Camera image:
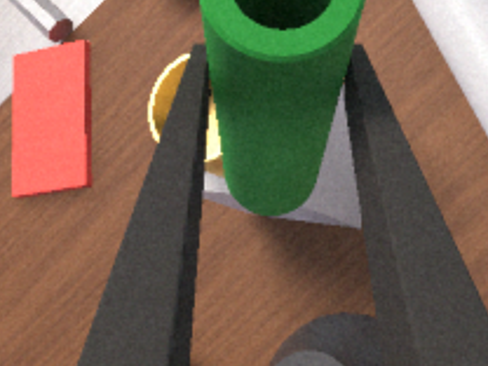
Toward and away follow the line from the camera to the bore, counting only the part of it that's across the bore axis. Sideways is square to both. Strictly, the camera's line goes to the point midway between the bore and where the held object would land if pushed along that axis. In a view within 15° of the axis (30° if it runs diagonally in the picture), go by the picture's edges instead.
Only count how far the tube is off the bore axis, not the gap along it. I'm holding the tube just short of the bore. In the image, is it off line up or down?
down
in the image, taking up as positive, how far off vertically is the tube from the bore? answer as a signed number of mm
-6.4 mm
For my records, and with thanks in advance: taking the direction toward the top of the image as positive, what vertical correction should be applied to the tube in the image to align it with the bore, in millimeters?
+6.4 mm
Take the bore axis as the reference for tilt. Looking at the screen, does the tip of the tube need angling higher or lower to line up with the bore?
Higher
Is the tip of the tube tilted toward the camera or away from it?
away
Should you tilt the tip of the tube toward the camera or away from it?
toward
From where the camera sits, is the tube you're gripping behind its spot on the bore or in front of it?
In front
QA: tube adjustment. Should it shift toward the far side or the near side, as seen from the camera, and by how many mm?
Far side, 30.3 mm
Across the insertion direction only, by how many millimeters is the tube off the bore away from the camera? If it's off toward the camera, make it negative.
-30.3 mm
